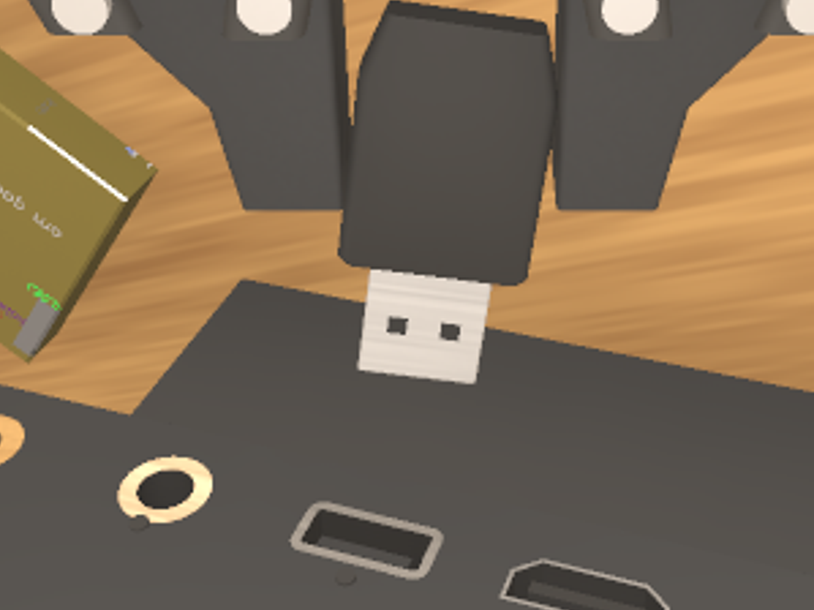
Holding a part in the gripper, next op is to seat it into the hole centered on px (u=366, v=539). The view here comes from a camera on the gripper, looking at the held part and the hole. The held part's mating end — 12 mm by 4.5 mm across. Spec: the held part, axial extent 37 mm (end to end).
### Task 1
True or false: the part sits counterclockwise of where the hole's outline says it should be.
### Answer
True.
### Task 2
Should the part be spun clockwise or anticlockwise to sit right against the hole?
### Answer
clockwise
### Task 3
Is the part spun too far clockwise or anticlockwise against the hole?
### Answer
anticlockwise
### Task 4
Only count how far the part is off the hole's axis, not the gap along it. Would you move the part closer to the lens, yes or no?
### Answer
Yes
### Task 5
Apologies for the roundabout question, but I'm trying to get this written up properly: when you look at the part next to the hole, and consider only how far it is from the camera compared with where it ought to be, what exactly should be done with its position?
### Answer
Move it closer to the camera
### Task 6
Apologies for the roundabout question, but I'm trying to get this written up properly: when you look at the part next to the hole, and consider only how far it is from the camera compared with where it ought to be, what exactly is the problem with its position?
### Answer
It's too far from the camera
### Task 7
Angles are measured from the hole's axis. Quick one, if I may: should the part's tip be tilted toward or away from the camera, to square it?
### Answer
Away
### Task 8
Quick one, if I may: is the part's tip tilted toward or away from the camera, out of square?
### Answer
Toward
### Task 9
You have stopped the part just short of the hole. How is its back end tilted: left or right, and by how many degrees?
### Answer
Right, 10°
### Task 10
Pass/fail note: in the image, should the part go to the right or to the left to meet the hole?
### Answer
To the left
